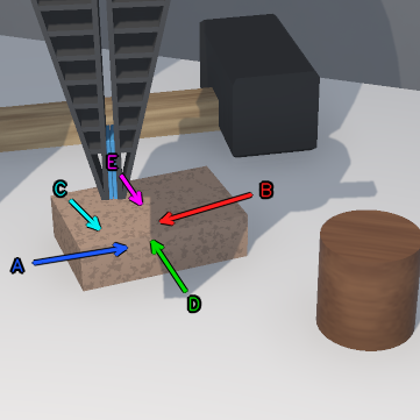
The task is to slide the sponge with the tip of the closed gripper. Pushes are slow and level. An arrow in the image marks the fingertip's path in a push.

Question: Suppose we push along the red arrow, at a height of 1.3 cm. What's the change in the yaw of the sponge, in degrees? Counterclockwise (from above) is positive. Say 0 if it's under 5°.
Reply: 0

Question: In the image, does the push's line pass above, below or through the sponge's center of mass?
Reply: Through it

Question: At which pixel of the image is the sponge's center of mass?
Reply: [147, 225]

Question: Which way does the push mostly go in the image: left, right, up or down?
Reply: left

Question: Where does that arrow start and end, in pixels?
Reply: From [250, 194] to [161, 221]
